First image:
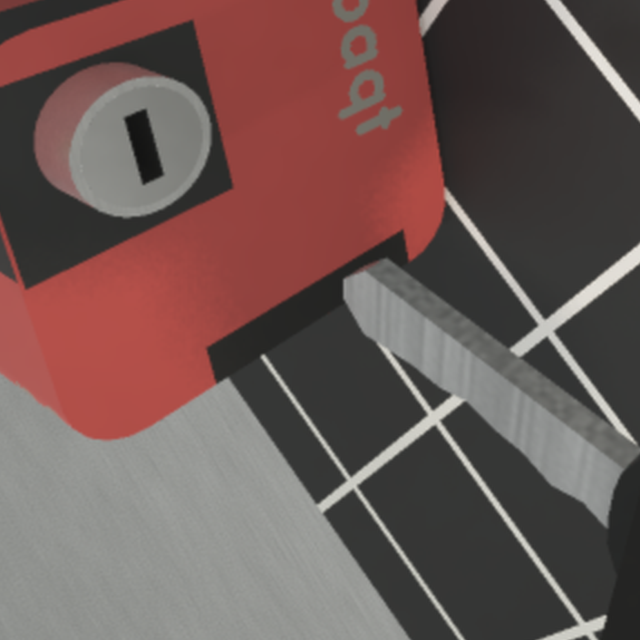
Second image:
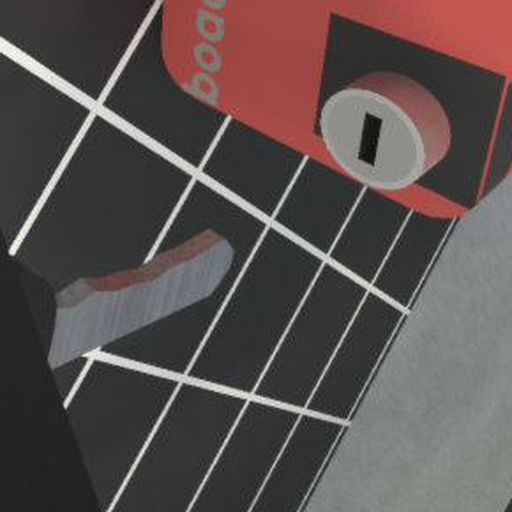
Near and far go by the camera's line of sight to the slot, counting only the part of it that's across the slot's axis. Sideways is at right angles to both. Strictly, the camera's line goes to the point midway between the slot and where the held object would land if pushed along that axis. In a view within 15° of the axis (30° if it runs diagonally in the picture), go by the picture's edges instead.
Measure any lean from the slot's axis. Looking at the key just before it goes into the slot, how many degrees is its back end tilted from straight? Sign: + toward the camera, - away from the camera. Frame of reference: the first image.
-11°
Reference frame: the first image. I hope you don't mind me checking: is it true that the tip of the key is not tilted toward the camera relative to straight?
No
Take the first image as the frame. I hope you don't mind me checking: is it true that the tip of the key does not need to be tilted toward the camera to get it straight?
Yes
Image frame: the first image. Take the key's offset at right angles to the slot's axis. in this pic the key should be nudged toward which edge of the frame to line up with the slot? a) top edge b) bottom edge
a
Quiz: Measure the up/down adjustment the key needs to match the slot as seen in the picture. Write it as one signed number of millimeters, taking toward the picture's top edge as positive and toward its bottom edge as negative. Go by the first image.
+4 mm
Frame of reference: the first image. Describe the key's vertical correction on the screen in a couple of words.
Move it up
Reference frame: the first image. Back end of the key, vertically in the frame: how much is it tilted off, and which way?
10°, down
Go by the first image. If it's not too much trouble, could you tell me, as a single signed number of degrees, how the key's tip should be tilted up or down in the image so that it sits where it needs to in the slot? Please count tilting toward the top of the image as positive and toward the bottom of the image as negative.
-10°
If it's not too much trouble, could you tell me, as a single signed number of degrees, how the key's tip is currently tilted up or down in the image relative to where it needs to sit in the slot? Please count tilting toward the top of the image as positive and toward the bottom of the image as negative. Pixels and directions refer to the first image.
+10°
